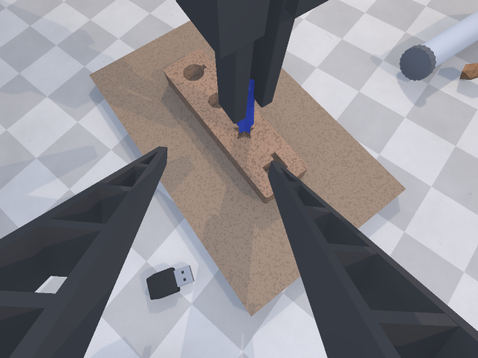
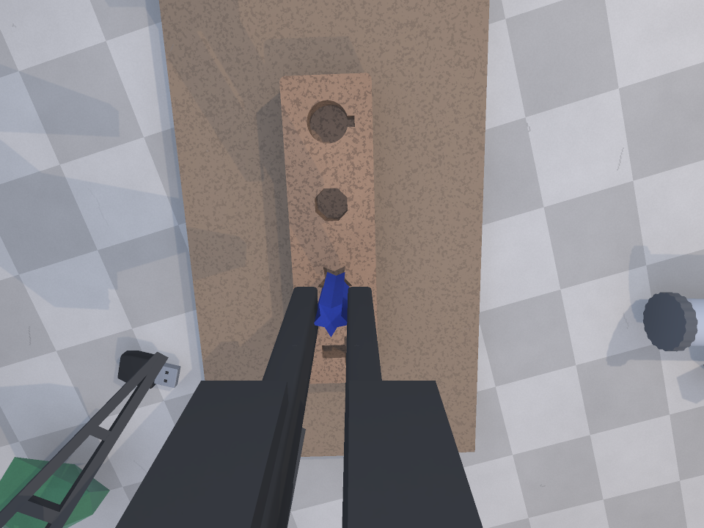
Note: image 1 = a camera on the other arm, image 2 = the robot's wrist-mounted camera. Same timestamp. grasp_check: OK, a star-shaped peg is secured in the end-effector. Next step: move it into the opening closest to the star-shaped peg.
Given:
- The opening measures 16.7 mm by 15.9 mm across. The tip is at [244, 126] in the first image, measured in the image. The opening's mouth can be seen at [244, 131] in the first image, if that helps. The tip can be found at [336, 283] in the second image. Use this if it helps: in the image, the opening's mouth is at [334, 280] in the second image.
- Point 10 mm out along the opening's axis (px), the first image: [243, 124]
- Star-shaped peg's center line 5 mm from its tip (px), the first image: [244, 123]
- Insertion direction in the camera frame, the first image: [0.03, 0.34, 0.94]
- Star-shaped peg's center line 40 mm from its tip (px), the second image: [331, 311]
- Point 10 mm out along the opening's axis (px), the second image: [333, 286]
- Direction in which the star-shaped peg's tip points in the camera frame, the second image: [0.00, -0.22, 0.98]
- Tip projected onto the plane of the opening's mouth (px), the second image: [336, 280]
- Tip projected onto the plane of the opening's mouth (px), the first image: [245, 130]
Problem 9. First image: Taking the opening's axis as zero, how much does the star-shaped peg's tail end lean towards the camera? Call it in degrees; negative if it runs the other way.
0
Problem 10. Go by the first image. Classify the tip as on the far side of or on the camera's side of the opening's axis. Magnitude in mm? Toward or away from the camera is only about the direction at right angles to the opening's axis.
Far side, 1 mm
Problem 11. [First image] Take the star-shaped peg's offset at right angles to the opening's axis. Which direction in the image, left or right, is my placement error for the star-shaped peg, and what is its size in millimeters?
Right, 1 mm
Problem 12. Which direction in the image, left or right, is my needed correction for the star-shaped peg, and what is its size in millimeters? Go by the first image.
Left, 1 mm
